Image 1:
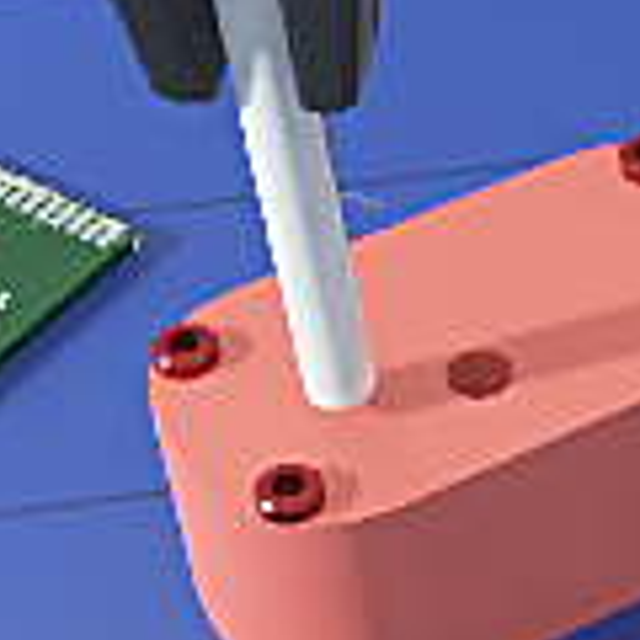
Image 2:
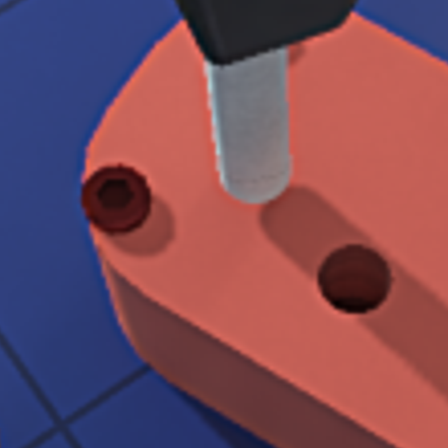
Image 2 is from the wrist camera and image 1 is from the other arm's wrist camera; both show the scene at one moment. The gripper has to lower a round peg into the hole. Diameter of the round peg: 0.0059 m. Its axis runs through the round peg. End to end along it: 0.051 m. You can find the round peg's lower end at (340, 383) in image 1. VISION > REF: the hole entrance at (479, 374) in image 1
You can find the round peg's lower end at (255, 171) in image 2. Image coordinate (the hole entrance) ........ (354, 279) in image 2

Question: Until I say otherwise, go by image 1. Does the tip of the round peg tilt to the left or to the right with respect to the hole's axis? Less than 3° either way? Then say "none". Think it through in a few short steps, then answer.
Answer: Tip at (340, 383)
30 mm back along its center line: (274, 90)
If it were straight, that would be at (288, 90)
The difference has a component of 13.5 px to the left
At about 13.31 px/mm, that's 13.5 / 13.31 = 1.0 mm
Its top leans asin(1.0 / 30) = 2° that way, so its tip points to the right
Final answer: none
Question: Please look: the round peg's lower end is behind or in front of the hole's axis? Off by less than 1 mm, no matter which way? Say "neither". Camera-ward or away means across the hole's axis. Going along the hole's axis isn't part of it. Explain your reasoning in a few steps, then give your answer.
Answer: Image 1: tip at (340, 383), hole at (479, 374)
Image 2: tip at (255, 171), hole at (354, 279)
Let g be the gap along the axis, d the offset away from image 1's camera, and s the offset to the right in image 1
s ≈ -11.8 mm
In image 1 it looks 0.5 mm out along the axis: 0.73 g + 0.68 d + 0.02 s = 0.5
In image 2 it looks -9.0 mm across the axis (right is positive): 0.75 d + 0.66 s = -9.0
Solving: g = 2.5 mm, d = -1.6 mm
Final answer: in front
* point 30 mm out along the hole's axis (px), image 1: (444, 85)
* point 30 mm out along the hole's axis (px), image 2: (369, 119)
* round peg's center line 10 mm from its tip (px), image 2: (250, 114)
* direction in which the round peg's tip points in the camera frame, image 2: [0.02, 0.37, 0.93]
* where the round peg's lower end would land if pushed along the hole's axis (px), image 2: (255, 182)
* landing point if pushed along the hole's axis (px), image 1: (344, 405)
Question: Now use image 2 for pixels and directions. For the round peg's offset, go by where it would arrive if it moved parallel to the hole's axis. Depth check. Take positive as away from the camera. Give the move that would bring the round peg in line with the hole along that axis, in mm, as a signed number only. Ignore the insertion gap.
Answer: -8.5
